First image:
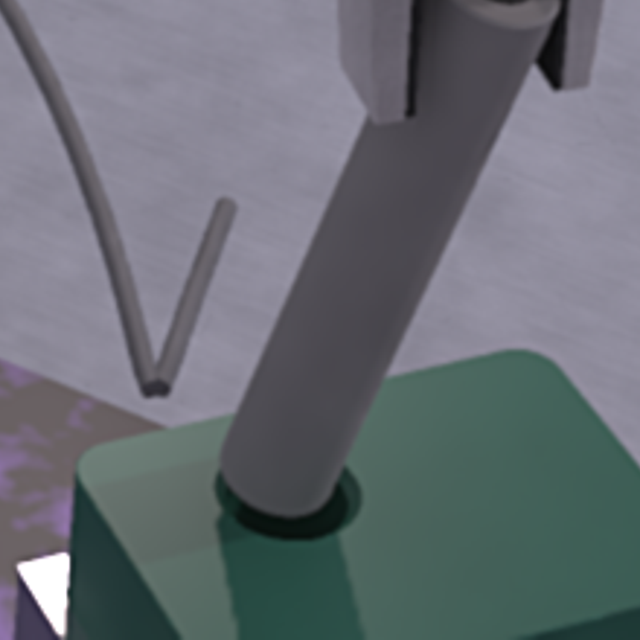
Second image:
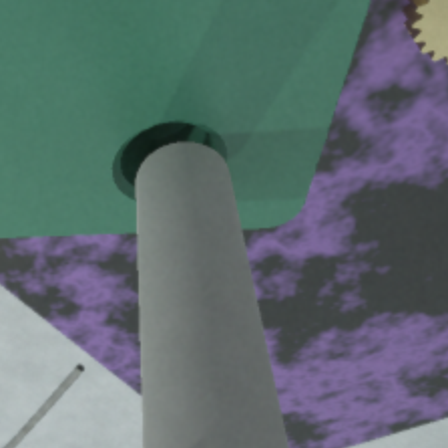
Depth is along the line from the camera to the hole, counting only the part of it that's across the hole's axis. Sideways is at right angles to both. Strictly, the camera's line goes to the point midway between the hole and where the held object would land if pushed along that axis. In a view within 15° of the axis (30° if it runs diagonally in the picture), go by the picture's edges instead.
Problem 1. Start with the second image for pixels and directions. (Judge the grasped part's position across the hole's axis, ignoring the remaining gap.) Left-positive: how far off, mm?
-1.9 mm

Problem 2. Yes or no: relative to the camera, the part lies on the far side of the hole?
Yes

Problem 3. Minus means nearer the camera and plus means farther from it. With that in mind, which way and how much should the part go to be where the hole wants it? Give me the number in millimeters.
-1.6 mm

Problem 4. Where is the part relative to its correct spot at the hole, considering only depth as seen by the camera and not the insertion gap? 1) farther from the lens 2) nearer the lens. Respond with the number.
1

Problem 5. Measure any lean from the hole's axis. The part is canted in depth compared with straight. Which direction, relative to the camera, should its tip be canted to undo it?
Toward the camera

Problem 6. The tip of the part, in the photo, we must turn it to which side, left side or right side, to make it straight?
left
